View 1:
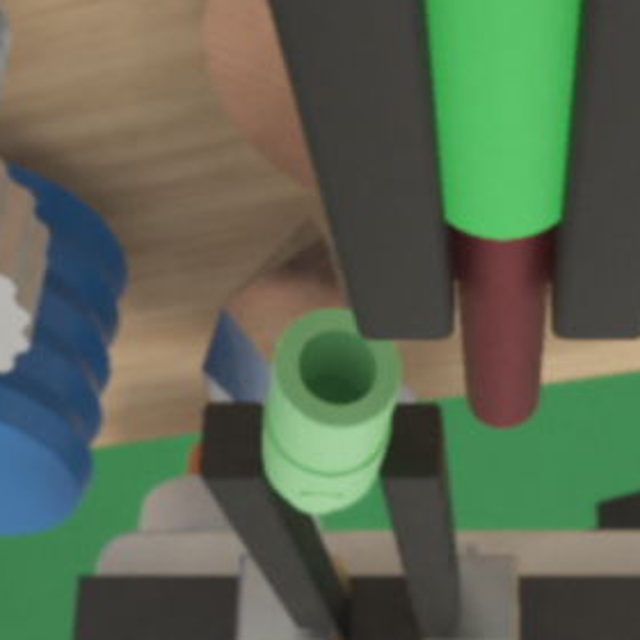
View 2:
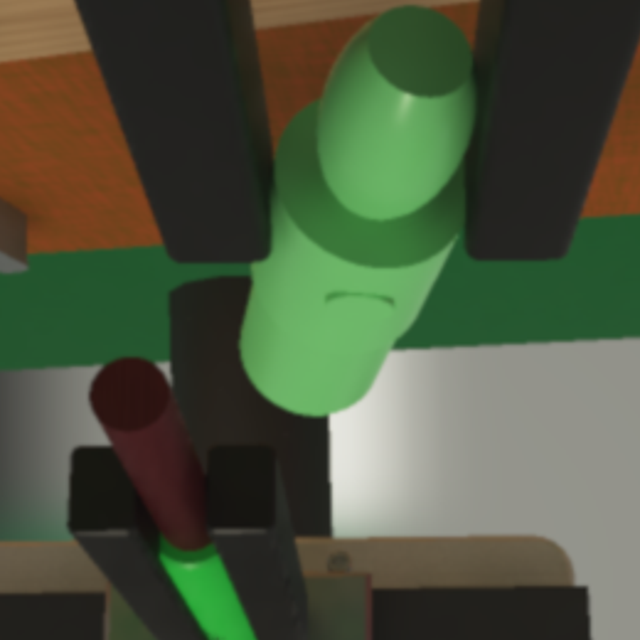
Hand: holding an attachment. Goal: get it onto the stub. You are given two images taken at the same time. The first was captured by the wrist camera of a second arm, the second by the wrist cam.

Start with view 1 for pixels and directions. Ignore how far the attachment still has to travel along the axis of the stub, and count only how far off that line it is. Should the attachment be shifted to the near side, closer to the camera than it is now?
Yes

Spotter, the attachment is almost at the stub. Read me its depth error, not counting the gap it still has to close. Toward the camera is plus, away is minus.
-6.7 mm

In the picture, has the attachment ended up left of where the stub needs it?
Yes

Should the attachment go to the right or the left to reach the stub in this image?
The right

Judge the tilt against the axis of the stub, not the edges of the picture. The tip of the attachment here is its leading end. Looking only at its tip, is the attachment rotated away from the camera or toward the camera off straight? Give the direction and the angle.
Toward the camera, 3.1°

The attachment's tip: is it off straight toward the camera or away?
Toward, by 3.1°.

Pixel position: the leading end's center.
(338, 367)

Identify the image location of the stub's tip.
(502, 393)

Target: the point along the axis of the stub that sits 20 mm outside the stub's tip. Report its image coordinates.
(502, 457)

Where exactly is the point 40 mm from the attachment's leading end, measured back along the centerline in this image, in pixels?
(316, 478)

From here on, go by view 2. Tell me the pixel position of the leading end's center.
(310, 350)

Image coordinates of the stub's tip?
(129, 393)

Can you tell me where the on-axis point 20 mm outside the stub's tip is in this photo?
(82, 296)

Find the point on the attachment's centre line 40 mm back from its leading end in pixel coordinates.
(406, 90)

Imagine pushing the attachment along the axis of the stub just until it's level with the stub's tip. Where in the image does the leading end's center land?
(311, 357)

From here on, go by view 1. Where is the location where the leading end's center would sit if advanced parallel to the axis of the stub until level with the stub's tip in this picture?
(335, 361)
